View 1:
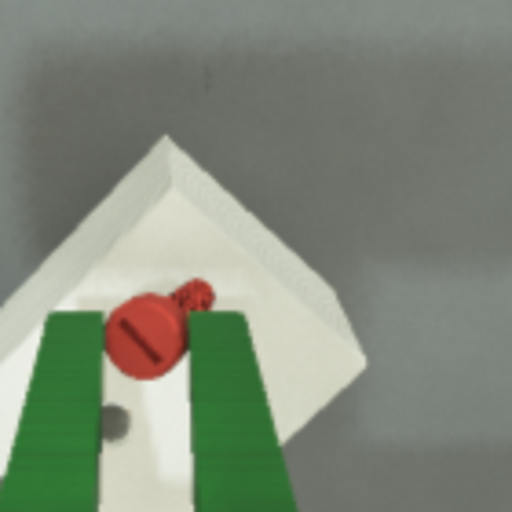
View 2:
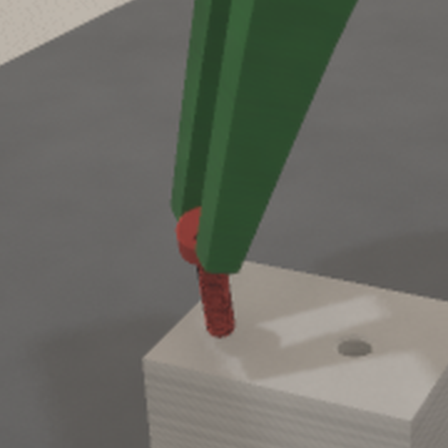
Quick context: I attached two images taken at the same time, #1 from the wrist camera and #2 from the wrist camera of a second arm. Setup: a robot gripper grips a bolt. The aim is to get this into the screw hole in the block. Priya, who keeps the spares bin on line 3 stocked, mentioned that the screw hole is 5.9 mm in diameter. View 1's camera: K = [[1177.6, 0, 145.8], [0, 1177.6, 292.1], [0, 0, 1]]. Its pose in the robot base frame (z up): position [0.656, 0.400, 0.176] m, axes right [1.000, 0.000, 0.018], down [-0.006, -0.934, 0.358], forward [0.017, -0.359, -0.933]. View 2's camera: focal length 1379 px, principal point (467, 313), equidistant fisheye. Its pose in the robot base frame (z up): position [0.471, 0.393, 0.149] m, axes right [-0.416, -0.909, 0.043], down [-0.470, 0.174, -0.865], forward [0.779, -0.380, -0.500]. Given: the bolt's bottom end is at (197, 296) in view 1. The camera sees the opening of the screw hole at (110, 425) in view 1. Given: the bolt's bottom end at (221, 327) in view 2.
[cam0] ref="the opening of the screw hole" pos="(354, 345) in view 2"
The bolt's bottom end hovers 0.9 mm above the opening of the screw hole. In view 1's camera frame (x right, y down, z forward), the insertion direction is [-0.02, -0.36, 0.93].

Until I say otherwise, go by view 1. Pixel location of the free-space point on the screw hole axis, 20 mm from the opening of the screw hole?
(108, 500)
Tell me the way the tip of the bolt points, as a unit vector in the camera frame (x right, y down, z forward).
[0.30, -0.20, 0.93]
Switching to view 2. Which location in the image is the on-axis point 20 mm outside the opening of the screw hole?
(354, 237)
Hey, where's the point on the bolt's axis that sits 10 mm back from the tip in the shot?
(215, 288)
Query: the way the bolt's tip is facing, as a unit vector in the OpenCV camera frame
[-0.04, 0.64, 0.77]
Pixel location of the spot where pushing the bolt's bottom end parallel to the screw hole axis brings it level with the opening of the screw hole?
(221, 332)
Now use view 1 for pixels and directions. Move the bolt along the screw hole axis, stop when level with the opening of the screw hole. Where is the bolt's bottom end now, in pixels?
(197, 293)
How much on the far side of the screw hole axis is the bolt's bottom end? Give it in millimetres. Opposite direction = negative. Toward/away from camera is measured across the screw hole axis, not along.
-19.0
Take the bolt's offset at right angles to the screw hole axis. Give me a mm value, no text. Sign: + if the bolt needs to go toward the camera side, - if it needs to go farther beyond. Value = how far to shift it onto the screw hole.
-19.0
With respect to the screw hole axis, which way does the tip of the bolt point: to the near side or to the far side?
Far side
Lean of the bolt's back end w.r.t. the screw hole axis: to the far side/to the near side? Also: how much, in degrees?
10° to the near side
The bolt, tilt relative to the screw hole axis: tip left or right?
Right
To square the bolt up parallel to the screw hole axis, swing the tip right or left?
Left
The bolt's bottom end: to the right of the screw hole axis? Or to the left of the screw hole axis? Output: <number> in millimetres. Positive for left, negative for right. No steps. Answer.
-12.8
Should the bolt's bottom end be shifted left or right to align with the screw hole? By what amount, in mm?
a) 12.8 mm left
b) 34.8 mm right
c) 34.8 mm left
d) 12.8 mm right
a
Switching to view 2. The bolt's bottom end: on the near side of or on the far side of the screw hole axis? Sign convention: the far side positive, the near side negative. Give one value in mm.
5.4
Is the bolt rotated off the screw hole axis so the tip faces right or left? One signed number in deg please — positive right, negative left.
3
